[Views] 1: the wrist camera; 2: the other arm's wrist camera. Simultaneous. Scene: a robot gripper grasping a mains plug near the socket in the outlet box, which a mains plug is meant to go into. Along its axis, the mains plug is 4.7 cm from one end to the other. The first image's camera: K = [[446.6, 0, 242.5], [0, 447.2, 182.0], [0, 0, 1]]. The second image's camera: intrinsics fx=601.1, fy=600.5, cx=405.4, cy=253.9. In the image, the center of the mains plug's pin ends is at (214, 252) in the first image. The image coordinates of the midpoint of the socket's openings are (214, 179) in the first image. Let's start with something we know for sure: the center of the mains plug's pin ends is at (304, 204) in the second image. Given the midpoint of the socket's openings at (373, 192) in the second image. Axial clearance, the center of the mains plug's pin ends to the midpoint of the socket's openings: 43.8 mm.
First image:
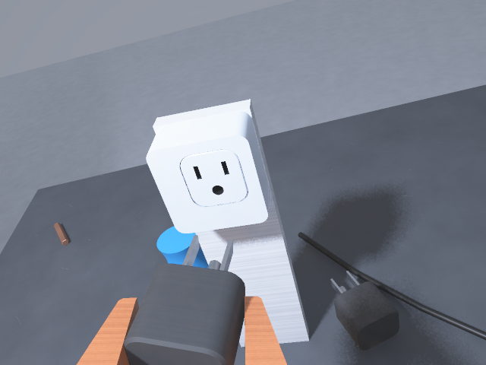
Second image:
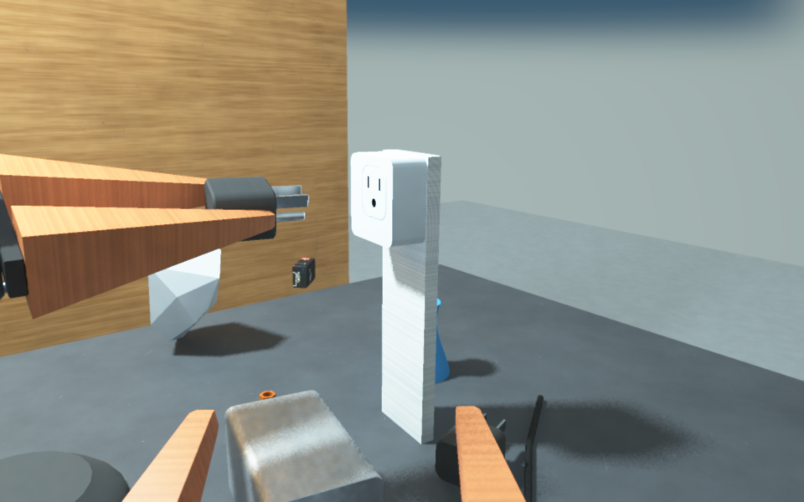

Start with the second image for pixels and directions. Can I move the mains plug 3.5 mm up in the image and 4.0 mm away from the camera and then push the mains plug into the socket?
No. Tilt the mains plug's back end 7.5 degrees towards the camera, pivoting on its tip. Turn it 13.1 degrees counterclockwise, as seen from its back end. Then make that move, and slide it straight in.
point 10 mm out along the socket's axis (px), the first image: (211, 193)
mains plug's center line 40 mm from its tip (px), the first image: (182, 349)
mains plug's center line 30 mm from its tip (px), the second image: (245, 208)
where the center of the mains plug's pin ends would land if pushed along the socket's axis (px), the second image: (377, 198)
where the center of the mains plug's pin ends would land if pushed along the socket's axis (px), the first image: (225, 183)
